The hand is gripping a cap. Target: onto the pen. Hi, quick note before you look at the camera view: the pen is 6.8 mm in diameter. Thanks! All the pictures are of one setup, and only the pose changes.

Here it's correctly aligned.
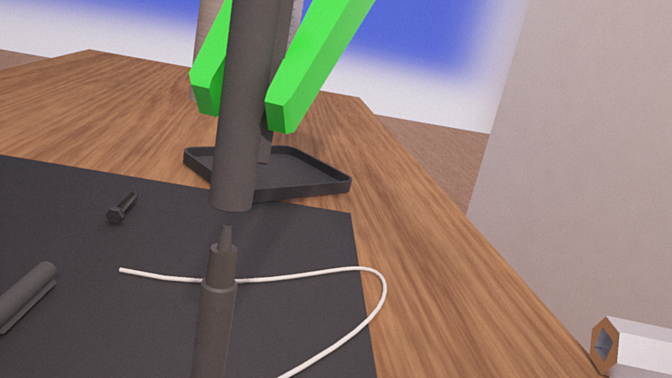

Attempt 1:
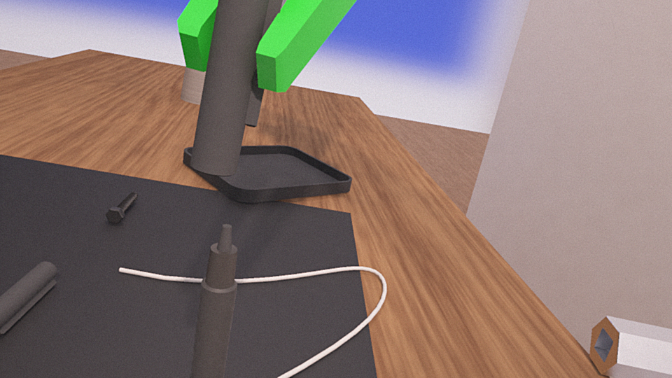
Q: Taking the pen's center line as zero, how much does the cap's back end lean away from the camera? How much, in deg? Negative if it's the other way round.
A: +2
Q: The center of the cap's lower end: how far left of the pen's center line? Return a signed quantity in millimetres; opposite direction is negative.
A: +4
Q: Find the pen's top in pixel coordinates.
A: (227, 226)
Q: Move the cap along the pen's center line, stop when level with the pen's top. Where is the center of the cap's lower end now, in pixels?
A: (205, 230)

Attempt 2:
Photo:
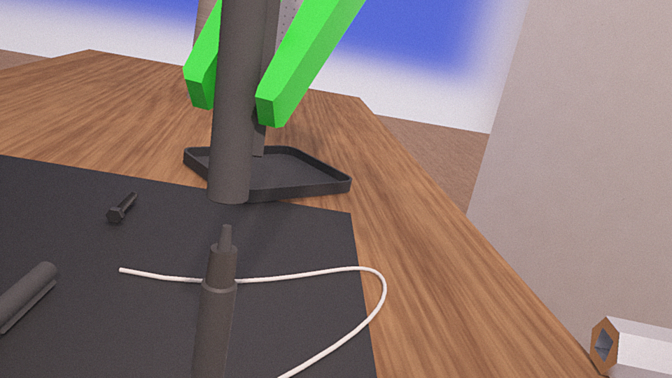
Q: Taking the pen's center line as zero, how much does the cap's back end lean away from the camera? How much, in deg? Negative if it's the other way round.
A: +2
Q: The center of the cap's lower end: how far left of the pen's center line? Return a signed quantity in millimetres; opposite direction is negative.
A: +1
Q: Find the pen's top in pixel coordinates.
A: (227, 226)
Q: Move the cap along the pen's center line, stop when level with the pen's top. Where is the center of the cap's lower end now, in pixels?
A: (224, 218)
